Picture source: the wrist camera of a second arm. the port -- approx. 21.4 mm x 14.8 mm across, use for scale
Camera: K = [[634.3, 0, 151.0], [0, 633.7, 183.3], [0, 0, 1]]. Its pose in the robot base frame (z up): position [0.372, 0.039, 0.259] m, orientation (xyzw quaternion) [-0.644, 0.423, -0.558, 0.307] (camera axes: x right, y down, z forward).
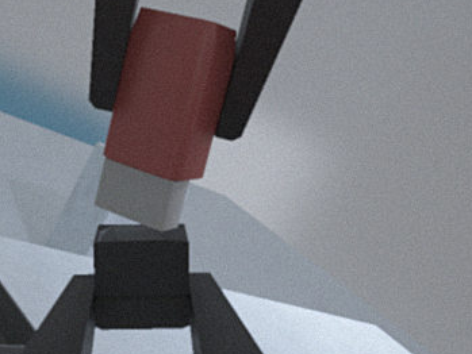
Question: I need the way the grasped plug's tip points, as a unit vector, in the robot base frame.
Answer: [-0.01, -0.24, -0.97]
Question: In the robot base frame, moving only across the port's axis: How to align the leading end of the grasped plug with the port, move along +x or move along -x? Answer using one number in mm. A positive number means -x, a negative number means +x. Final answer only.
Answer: 0.0
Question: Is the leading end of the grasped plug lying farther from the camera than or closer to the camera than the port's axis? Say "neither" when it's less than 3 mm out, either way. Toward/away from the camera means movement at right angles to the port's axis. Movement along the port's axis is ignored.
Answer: neither
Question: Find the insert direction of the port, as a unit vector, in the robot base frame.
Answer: [0.00, -0.47, -0.88]
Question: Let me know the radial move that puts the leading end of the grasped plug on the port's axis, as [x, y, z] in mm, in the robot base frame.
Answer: [0.0, 0.0, 0.0]
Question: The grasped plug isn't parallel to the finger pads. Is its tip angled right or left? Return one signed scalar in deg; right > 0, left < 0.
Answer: 0
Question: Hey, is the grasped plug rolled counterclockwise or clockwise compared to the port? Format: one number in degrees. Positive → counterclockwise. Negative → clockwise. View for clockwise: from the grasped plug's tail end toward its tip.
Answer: -31
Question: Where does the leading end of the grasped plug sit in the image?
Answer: (140, 215)
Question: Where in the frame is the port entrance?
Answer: (141, 232)
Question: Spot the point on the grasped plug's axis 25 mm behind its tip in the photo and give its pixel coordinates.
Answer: (163, 122)
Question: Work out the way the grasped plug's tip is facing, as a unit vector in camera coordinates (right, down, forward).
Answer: [-0.23, 0.95, 0.19]
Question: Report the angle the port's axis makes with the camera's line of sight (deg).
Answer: 74
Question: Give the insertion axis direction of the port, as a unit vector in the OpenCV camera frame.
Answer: [0.01, 0.98, 0.20]
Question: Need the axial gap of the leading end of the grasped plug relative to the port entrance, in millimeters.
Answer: 4.4
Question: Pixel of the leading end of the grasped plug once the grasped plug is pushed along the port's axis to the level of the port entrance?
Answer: (141, 232)
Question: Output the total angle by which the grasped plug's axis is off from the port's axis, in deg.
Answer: 14
